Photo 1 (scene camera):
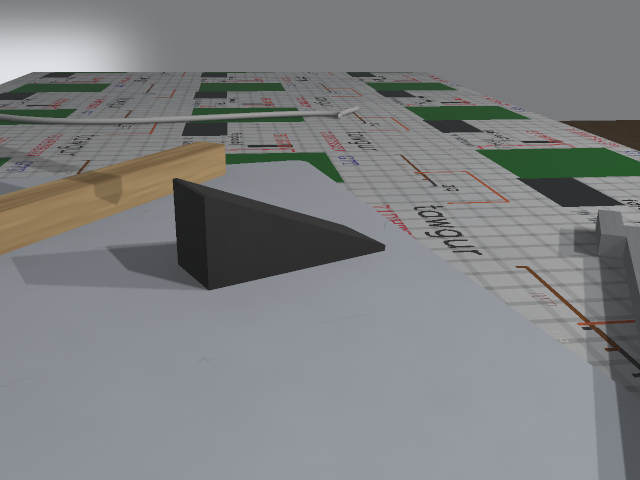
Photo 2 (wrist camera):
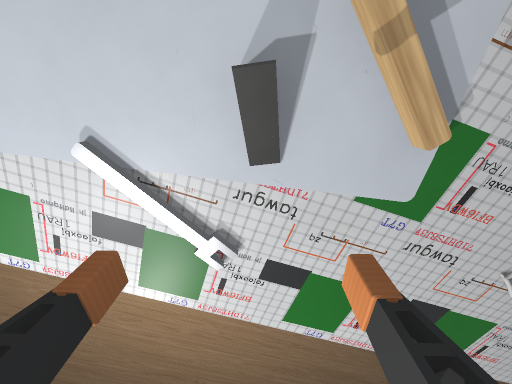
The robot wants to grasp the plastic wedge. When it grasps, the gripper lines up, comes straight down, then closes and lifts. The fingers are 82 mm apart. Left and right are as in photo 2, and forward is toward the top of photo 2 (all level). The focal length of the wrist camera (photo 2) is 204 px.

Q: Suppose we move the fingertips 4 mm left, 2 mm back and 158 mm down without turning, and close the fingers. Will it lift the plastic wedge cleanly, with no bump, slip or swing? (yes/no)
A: no

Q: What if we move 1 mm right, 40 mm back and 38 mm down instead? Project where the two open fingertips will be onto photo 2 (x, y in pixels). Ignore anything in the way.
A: (180, 268) and (311, 270)

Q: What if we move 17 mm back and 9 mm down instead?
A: (146, 280) and (330, 283)

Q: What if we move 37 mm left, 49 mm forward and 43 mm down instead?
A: (74, 118) and (248, 118)

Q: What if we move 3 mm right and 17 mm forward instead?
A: (119, 227) and (362, 230)

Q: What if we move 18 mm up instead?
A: (87, 311) and (367, 317)

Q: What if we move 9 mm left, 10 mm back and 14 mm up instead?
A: (82, 319) and (328, 324)

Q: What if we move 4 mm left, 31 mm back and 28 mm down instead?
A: (162, 271) and (309, 274)

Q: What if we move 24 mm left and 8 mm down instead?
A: (77, 252) and (276, 254)
